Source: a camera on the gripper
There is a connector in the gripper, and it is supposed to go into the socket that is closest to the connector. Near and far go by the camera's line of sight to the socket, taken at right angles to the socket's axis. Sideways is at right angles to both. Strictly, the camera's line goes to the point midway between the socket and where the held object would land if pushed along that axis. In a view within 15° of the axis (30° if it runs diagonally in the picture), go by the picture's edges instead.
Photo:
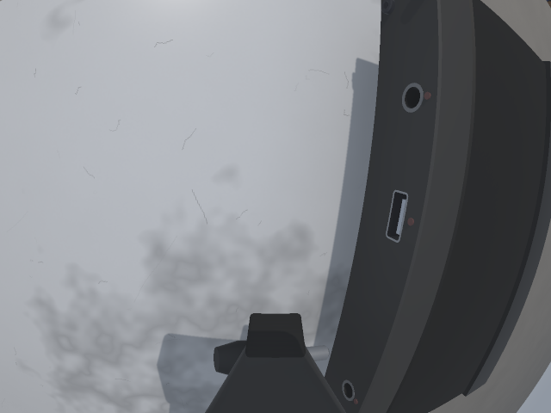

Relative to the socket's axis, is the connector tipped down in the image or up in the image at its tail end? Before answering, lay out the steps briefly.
Tip at [326, 352]
30 mm back along its center line: [244, 358]
If it were straight, that would be at [242, 364]
The difference has a component of 4.0 px up in the image
At about 3.03 px/mm, that's 4.0 / 3.03 = 1.3 mm
Its tail end leans asin(1.3 / 30) = 2° that way, so its tip points down in the image
Final answer: Up
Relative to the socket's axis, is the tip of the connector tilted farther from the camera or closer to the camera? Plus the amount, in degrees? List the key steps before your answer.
If it were straight, the connector would be seen about 63° from end-on
It's seen about 57° from end-on
Its tail end leans 63 - 57 = 6° closer to the camera, so its tip points farther from the camera
Final answer: Farther, 6 degrees
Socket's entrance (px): [348, 390]
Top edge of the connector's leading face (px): [325, 347]
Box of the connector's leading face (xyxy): [323, 347, 329, 357]
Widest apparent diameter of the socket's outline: 16 px
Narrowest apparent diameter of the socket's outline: 8 px
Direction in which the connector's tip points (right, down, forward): [0.92, 0.14, 0.38]
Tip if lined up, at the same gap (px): [332, 394]
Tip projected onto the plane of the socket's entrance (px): [341, 349]
